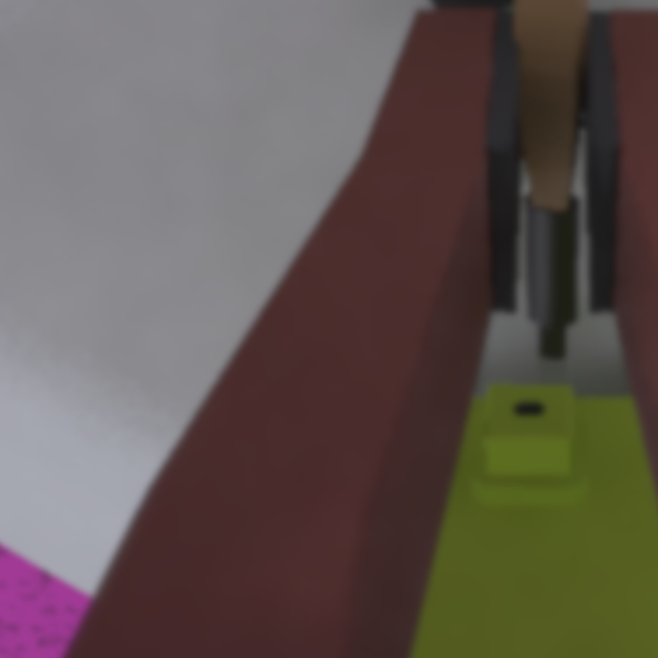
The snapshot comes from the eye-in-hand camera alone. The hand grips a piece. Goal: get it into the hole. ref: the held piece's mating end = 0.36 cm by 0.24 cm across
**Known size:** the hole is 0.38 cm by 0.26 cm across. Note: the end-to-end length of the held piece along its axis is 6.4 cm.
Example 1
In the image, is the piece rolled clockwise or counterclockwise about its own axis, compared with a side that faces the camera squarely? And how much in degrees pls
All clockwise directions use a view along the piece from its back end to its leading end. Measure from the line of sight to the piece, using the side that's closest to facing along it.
Can't tell exactly from this view: probably between 21 degrees clockwise and 18 degrees counterclockwise. A closer look or another angle would help.
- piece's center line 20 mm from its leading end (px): (552, 222)
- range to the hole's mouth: 14.1 cm

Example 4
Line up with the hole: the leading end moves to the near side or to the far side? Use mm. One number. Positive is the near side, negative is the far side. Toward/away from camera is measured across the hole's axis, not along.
2.1

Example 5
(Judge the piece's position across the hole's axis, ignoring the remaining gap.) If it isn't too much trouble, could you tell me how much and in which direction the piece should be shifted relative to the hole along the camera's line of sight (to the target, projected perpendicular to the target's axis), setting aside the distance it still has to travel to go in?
2.1 mm toward the camera

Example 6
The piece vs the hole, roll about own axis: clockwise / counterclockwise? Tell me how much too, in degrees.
Can't tell exactly from this view: somewhere between 24 degrees clockwise and 14 degrees counterclockwise. I'd look again from closer, or from another side.

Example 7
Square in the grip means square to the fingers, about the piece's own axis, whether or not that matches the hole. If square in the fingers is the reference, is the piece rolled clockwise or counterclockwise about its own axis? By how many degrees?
Unclear from this view: somewhere between 30 degrees clockwise and 8 degrees counterclockwise. A closer look or another angle would help.
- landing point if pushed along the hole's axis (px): (552, 396)

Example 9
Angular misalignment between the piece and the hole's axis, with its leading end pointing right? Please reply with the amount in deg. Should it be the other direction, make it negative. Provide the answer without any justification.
0

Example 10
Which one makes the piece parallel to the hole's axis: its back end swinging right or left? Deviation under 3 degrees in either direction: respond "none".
none
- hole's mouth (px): (529, 408)
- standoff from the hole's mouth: 7.5 mm
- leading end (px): (552, 353)
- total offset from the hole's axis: 3.5 mm
